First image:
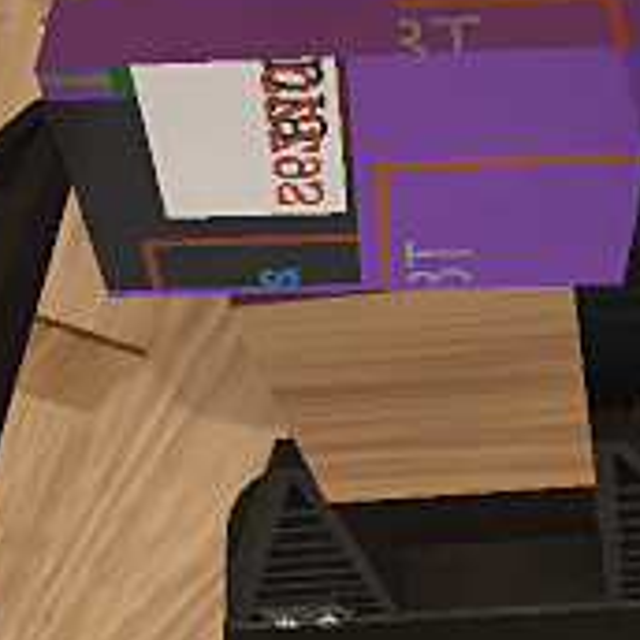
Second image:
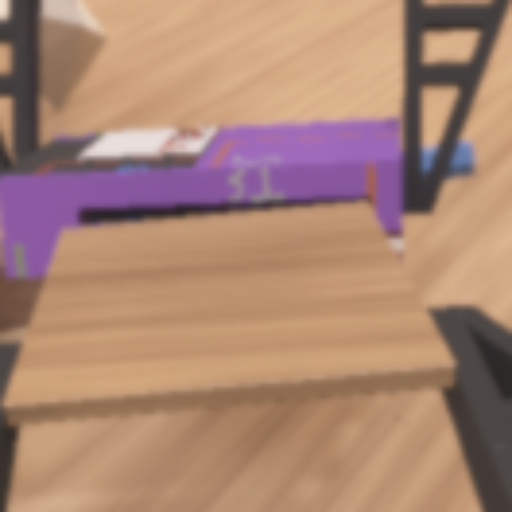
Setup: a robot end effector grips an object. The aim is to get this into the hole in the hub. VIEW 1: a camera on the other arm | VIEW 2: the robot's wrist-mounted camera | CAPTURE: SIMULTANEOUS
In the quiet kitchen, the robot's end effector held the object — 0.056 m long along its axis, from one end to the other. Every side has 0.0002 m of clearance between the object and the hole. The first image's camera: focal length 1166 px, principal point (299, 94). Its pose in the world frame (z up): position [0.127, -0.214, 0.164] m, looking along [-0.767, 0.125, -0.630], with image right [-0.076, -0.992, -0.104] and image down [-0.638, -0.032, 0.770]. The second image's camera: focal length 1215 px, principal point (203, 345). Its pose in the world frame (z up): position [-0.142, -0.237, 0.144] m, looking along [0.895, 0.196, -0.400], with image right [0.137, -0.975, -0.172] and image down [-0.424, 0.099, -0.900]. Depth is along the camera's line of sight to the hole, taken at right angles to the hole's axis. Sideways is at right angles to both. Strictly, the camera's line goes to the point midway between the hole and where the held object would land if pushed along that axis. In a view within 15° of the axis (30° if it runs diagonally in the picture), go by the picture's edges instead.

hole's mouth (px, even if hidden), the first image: (393, 246)
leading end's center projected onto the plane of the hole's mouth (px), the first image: (393, 247)
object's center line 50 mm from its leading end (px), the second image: (227, 369)
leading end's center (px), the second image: (215, 223)
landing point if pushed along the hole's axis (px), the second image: (221, 211)
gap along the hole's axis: 7 mm

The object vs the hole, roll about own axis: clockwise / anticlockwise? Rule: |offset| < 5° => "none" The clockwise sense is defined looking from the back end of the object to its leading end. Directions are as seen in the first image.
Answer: none

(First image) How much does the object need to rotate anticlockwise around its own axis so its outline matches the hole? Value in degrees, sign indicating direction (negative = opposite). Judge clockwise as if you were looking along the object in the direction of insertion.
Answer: -1
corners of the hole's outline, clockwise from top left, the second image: (76, 208), (371, 195), (371, 214), (78, 226)
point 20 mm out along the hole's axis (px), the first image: (396, 345)

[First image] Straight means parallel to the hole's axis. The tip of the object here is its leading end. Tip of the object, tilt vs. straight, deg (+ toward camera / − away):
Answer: 2°

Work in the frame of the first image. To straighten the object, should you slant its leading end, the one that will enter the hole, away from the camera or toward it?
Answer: away
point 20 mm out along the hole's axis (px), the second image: (201, 249)
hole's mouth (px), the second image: (221, 211)
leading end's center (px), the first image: (394, 283)
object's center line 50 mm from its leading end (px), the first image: (452, 470)
